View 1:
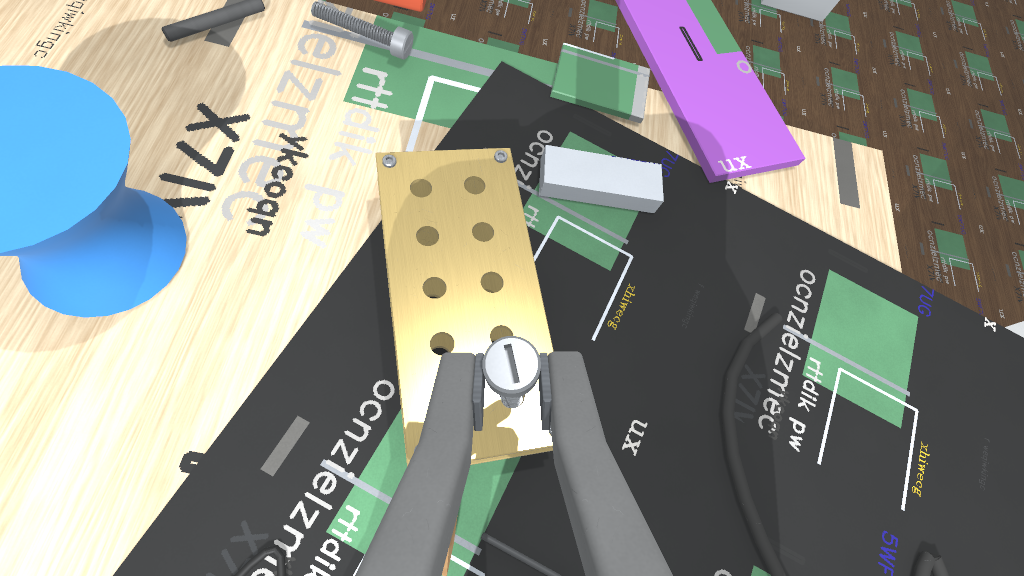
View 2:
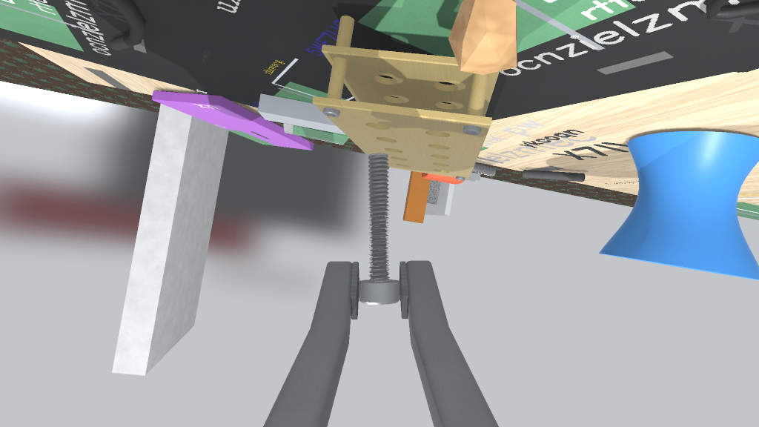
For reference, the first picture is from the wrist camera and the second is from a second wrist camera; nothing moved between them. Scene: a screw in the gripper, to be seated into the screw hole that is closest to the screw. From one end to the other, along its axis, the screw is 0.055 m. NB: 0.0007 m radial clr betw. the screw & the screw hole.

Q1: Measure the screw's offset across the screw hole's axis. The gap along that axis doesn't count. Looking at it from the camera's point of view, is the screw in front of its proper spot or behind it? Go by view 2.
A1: front

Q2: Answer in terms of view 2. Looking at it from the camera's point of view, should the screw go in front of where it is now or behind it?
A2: behind

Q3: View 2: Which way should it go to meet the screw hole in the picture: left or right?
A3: Left

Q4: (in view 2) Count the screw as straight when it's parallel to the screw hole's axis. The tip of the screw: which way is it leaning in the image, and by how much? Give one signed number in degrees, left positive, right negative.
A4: 10°

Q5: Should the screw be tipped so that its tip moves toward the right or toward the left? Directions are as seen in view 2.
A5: Its tip should move toward the right.

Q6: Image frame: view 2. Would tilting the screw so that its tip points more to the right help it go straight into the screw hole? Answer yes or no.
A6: yes

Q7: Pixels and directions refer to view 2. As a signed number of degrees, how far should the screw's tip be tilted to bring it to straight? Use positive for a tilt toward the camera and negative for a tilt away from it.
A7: +3°

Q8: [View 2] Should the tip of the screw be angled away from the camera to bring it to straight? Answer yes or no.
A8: no
